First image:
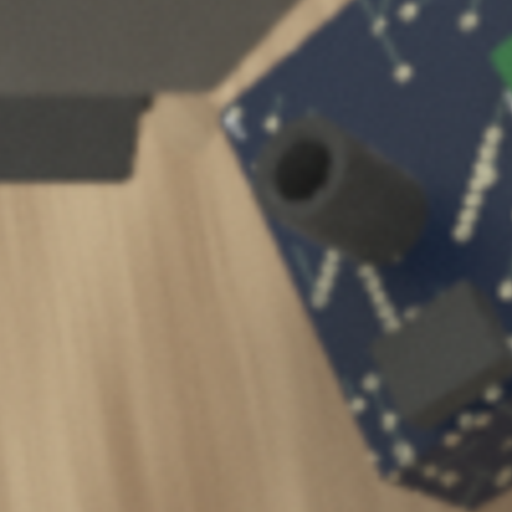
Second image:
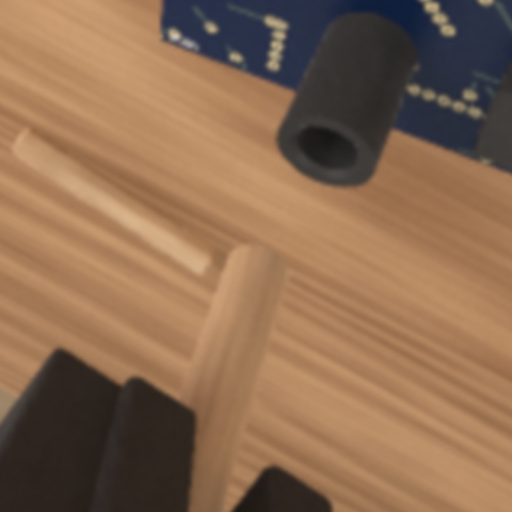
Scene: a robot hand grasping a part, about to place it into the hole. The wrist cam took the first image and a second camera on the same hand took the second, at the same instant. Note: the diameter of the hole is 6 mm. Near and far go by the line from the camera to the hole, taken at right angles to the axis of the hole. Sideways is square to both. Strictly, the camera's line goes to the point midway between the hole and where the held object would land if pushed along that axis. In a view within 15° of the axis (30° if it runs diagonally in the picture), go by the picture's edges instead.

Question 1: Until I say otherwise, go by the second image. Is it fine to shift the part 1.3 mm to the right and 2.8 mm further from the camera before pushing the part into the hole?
Not yet. That move goes the wrong way. Tilt the part's rear end 5° to the left and 13° further from the camera, pivoting on its tip. Move the part 1.3 mm to the right and 2.8 mm nearer to the camera. Then guide it straight in.
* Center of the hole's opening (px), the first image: (298, 168)
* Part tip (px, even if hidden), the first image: (193, 128)
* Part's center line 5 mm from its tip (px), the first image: (169, 104)
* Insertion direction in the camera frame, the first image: [0.66, 0.19, 0.72]
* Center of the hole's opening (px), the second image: (325, 152)
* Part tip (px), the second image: (260, 260)
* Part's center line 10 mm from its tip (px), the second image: (230, 354)
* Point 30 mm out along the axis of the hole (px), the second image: (189, 464)
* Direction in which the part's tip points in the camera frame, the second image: [0.24, -0.54, 0.81]
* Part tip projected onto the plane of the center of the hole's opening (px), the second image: (304, 162)
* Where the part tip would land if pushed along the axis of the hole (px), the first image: (269, 173)
